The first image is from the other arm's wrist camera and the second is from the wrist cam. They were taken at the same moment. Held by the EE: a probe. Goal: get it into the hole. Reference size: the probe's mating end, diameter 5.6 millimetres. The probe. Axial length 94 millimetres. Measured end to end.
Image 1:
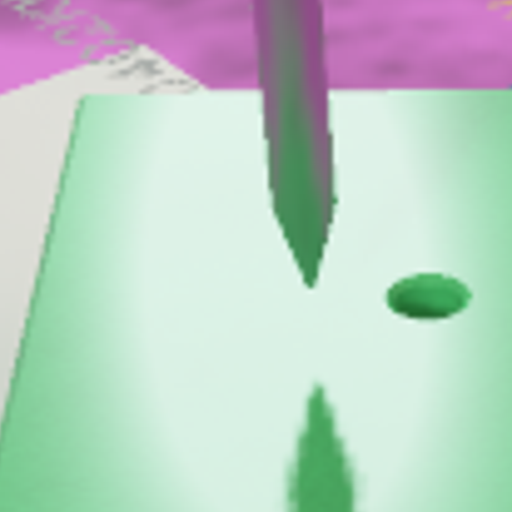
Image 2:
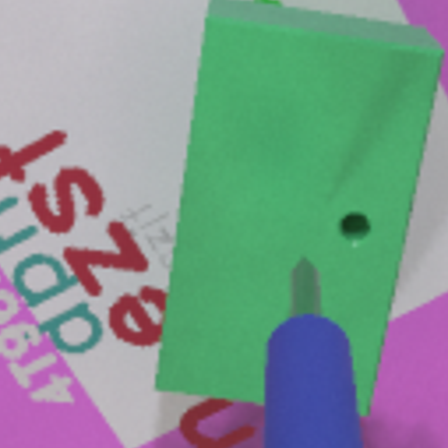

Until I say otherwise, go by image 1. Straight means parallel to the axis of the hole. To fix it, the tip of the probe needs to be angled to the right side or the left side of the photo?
It needs to be angled to the left side.
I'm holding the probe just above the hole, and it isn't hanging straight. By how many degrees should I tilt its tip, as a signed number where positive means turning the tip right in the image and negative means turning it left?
-2°
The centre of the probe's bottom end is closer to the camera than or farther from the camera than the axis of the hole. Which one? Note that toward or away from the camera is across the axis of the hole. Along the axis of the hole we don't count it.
Closer
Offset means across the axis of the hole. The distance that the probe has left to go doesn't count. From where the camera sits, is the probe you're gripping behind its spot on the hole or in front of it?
In front
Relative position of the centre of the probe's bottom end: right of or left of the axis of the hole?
Left
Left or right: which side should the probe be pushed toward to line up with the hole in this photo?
right
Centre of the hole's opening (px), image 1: (428, 296)
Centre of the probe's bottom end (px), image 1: (311, 285)
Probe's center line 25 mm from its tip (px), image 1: (289, 29)
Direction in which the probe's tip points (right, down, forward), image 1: [0.07, 0.76, 0.65]
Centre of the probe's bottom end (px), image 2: (303, 257)
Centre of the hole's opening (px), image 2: (355, 228)
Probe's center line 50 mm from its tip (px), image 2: (310, 399)
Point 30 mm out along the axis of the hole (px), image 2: (372, 293)
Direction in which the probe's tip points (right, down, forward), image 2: [0.01, -0.31, 0.95]
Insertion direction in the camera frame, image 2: [-0.02, -0.28, 0.96]
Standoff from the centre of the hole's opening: 4.9 mm
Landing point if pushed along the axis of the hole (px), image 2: (302, 247)
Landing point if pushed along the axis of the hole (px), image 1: (313, 333)
